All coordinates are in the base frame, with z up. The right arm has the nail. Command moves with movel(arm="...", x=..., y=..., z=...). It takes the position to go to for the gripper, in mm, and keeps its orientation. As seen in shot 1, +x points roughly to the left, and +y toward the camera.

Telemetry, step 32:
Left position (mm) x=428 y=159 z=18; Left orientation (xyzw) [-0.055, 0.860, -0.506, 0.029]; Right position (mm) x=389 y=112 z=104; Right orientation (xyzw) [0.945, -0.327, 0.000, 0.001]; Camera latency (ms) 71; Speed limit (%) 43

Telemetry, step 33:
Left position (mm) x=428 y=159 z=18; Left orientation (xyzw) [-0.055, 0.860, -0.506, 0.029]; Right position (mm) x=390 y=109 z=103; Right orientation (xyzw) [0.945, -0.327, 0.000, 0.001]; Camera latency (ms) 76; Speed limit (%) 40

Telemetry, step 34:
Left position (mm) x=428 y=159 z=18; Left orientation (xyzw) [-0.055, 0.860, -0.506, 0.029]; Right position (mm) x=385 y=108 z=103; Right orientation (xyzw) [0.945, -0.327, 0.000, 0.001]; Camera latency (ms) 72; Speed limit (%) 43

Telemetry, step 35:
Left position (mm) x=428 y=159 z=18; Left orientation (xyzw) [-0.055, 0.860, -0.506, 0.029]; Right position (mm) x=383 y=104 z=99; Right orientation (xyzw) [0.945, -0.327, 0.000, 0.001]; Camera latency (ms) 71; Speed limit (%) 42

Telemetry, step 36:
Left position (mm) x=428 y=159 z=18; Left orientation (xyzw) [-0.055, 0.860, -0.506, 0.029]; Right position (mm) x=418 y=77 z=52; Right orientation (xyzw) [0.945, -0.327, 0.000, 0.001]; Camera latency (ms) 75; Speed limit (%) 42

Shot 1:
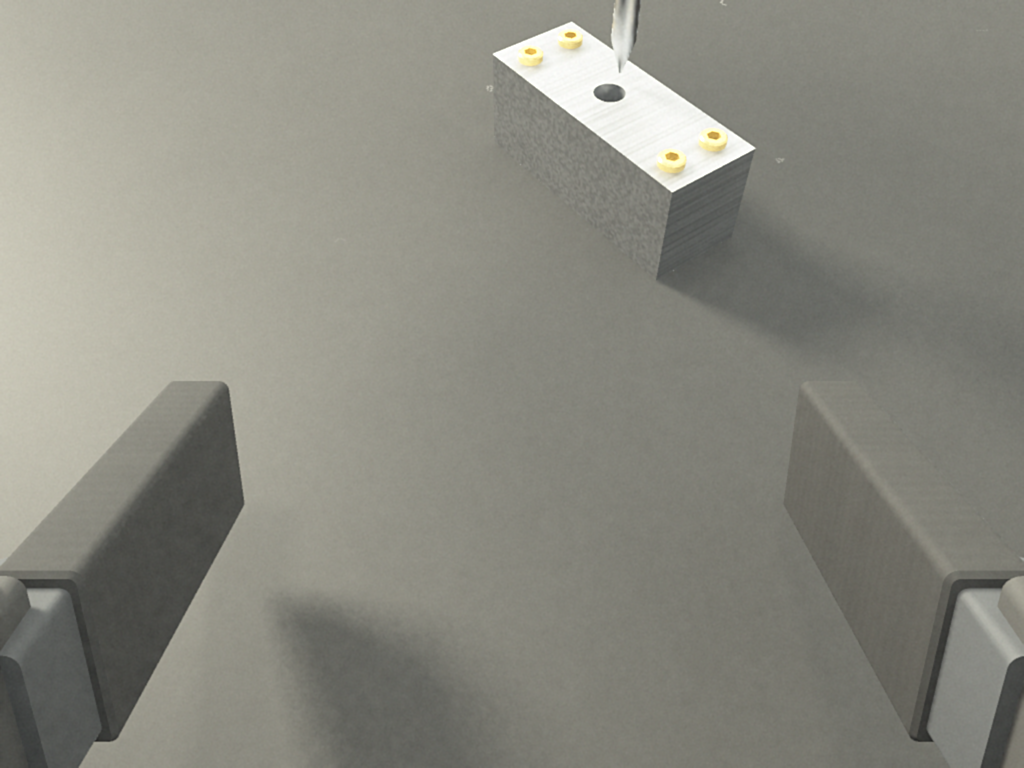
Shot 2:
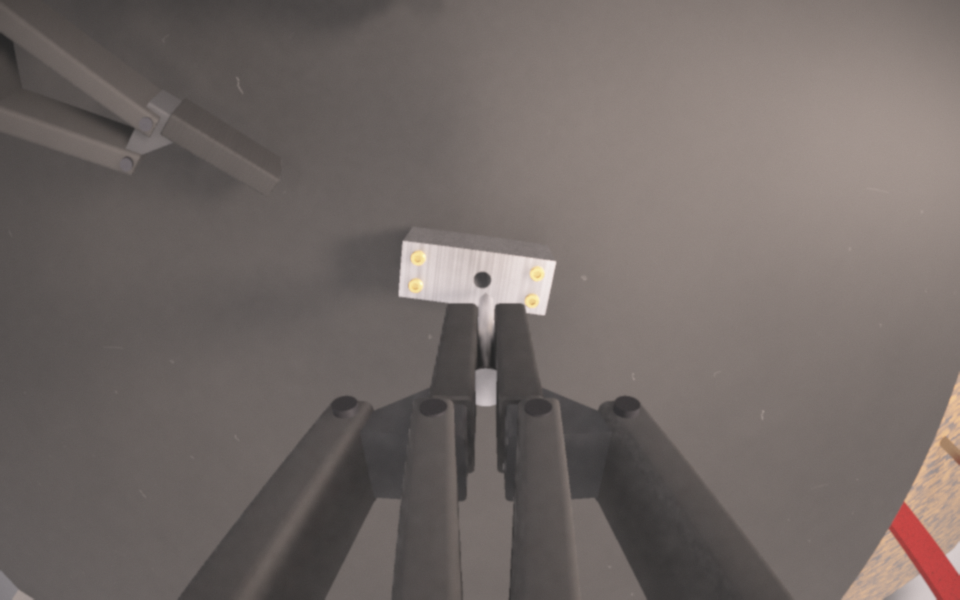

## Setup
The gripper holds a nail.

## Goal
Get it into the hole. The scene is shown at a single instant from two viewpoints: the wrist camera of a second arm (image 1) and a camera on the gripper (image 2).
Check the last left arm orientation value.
[-0.055, 0.860, -0.506, 0.029]
